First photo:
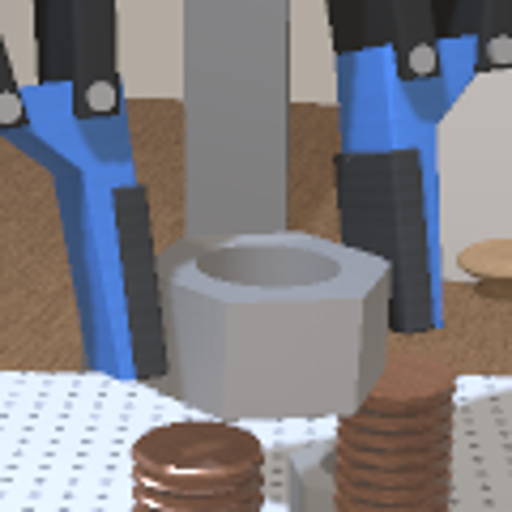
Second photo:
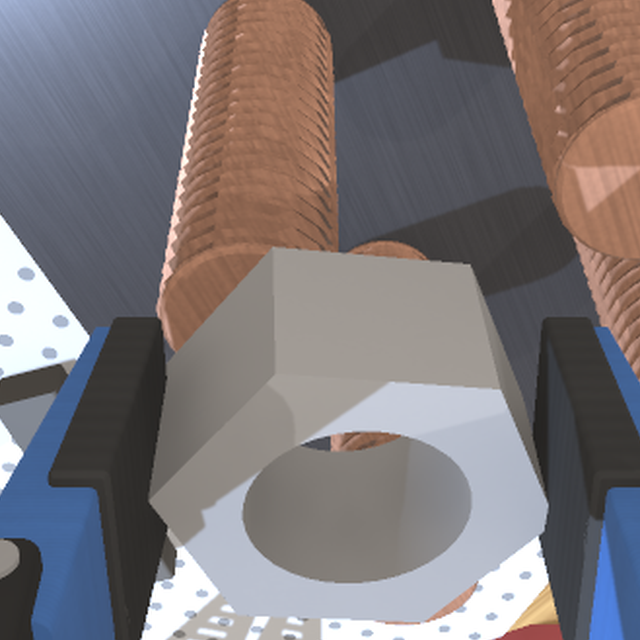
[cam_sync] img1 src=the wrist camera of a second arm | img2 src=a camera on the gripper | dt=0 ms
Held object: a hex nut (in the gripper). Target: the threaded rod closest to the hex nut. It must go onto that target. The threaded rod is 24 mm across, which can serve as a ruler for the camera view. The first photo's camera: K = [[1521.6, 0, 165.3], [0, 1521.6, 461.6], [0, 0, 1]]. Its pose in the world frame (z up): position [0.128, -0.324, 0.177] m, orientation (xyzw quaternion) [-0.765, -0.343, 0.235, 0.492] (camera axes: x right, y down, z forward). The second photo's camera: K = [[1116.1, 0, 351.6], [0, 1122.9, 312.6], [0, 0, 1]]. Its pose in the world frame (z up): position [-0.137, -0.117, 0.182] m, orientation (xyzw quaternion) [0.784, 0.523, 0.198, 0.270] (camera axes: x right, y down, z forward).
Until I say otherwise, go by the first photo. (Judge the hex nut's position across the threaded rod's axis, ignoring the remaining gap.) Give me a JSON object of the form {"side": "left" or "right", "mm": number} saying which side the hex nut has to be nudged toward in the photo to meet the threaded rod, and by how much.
{"side": "left", "mm": 11.5}
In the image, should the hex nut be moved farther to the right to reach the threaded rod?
No
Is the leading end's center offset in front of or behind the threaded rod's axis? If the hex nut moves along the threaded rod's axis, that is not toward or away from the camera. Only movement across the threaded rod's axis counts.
behind
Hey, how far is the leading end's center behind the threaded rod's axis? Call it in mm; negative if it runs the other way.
3.9
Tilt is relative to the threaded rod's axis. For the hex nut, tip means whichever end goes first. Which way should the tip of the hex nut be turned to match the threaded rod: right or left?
Right
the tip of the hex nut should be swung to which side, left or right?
right
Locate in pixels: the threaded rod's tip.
x=197, y=444
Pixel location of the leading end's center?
x=262, y=377
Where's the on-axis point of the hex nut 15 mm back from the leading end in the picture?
x=266, y=295
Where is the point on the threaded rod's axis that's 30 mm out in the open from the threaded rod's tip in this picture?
x=194, y=280
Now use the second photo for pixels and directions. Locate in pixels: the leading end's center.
x=345, y=381
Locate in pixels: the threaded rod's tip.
x=249, y=321
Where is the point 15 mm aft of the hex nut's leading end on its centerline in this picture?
x=354, y=474
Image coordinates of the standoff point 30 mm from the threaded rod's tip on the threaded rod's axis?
x=237, y=500
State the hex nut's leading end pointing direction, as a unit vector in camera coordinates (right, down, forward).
[-0.07, -0.64, 0.76]
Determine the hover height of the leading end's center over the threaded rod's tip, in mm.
10.9 mm
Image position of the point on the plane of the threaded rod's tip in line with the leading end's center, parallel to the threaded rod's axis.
x=343, y=323
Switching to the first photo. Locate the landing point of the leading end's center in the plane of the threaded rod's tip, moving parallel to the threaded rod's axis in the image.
x=262, y=435
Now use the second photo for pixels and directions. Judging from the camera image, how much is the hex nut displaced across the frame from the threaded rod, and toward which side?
12.1 mm toward the right
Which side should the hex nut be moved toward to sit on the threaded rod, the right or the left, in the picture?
left
